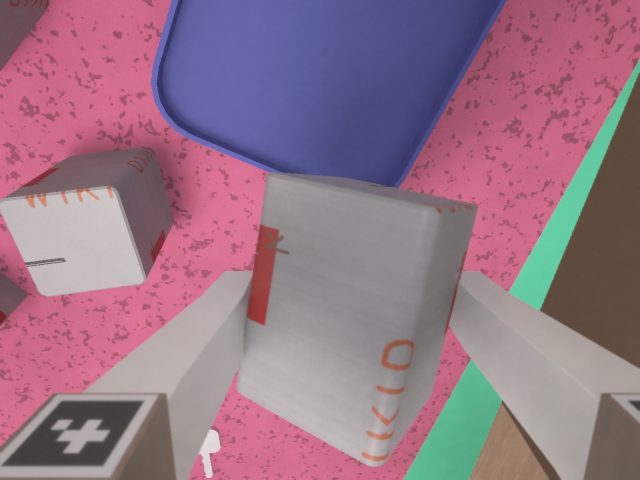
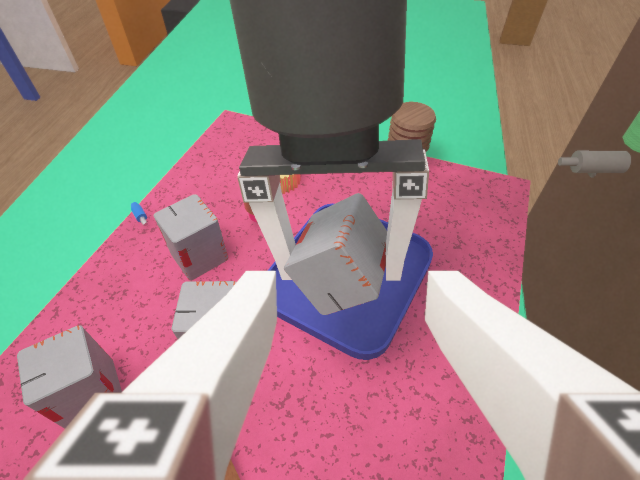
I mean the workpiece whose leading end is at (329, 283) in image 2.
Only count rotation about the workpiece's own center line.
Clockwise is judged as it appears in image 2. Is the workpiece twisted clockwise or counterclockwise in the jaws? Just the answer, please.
counterclockwise
